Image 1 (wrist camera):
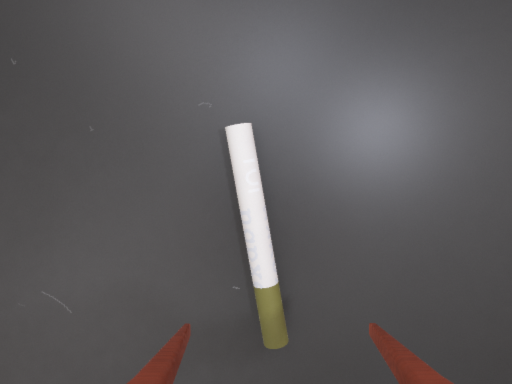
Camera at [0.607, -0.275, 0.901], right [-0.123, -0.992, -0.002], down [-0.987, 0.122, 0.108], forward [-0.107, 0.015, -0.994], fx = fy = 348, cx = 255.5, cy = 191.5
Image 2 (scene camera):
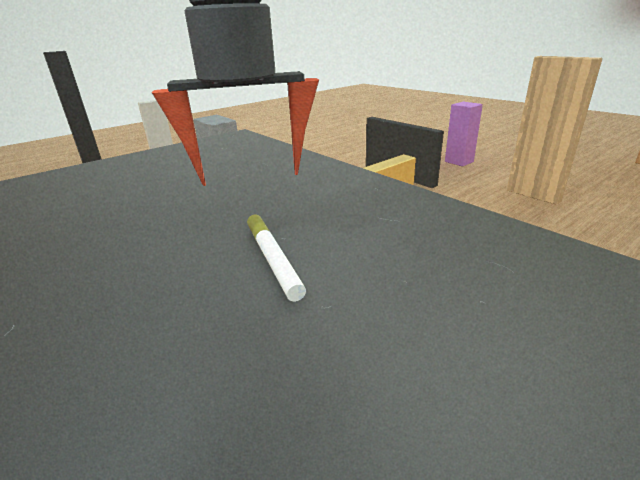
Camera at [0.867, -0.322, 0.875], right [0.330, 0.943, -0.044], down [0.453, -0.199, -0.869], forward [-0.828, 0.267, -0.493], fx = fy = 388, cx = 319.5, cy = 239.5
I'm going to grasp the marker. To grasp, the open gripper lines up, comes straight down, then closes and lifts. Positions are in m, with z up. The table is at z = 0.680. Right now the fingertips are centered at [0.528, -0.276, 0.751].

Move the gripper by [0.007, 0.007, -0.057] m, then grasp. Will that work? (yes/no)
no

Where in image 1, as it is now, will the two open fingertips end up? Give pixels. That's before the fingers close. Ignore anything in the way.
[194, 273] and [326, 273]

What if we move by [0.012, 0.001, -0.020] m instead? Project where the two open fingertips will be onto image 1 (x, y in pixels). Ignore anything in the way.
[192, 288] and [351, 287]

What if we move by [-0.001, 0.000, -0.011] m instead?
[195, 318] and [361, 318]

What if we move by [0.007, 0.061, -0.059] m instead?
[110, 282] and [240, 281]
